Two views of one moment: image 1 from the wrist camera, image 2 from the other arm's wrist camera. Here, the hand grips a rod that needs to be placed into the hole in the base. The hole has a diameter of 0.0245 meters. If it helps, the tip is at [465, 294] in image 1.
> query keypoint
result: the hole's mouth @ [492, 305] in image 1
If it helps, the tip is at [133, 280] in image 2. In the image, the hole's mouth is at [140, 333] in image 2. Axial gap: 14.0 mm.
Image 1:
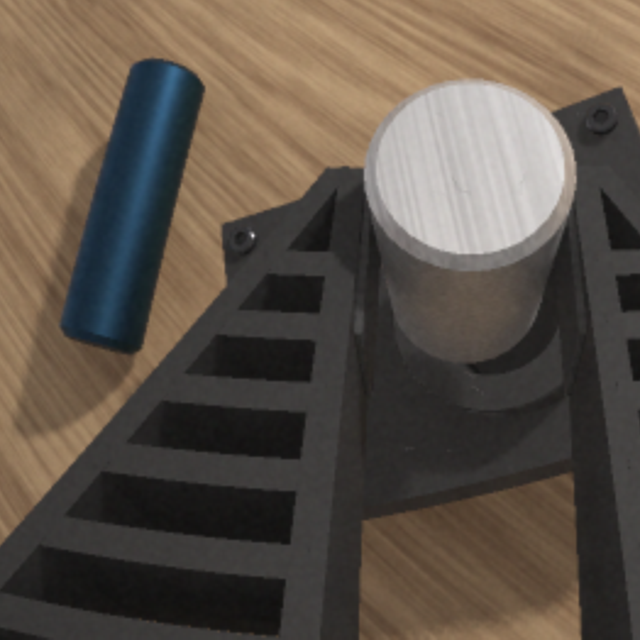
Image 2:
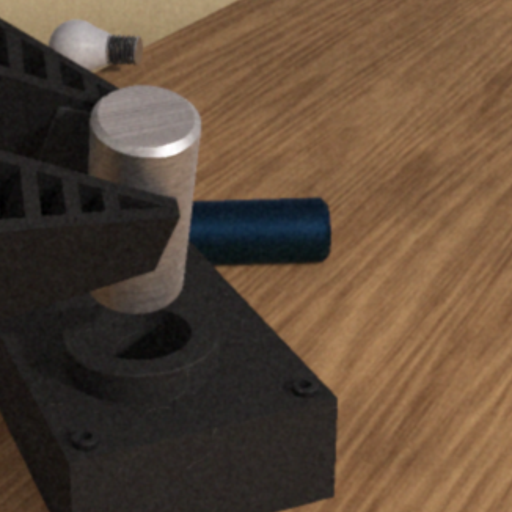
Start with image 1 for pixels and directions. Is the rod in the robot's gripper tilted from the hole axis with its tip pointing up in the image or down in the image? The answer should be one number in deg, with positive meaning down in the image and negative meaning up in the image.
2

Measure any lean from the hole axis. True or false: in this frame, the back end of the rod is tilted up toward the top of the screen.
True

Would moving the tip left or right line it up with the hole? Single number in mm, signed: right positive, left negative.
0.2

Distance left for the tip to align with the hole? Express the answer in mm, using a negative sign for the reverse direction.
-0.2

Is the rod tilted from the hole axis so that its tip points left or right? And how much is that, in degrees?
left, 19°

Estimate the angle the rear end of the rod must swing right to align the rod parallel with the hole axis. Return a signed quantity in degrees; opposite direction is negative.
-19

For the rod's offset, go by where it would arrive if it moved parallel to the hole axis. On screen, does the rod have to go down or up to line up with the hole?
Up
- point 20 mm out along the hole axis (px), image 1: [453, 277]
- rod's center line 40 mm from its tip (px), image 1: [469, 199]
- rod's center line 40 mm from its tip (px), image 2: [143, 151]
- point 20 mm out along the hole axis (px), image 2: [137, 257]
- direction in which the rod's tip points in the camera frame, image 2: [-0.06, 0.74, 0.67]
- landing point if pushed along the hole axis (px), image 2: [135, 333]
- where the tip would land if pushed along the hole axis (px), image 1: [491, 311]

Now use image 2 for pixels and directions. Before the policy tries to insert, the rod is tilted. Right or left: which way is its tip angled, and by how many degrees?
Left, 5 degrees

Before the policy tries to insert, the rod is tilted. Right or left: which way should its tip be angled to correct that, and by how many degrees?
Right, 5 degrees
